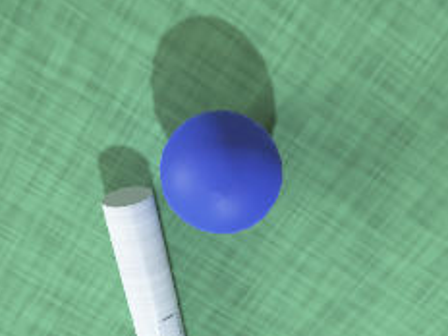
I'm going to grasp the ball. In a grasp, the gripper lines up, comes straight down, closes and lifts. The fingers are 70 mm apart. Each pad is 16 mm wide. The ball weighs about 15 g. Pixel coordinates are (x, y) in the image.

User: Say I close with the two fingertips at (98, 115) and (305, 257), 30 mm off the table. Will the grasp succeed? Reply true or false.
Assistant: false
